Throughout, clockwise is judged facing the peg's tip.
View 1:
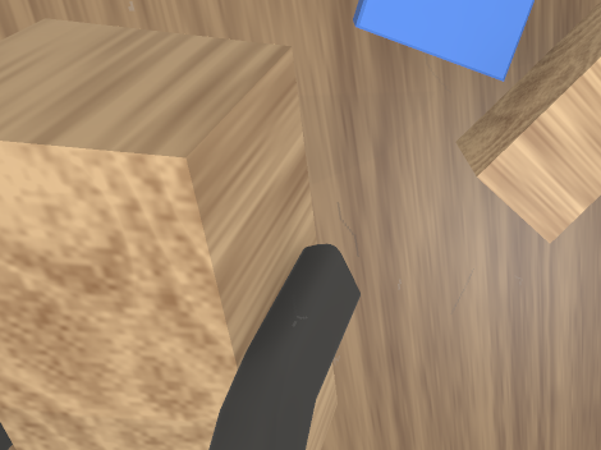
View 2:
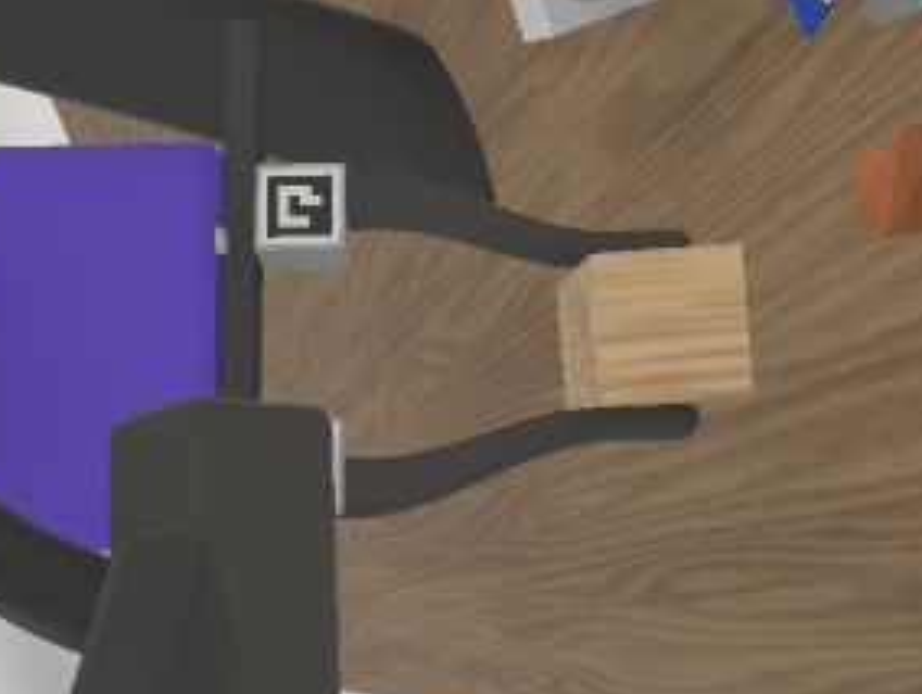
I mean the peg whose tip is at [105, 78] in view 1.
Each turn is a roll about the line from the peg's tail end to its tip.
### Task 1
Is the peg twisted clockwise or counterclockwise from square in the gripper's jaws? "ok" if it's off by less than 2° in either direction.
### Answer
counterclockwise
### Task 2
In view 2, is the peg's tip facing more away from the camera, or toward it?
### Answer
toward
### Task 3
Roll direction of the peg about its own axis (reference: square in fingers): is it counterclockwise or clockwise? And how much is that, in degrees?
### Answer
counterclockwise, 5°
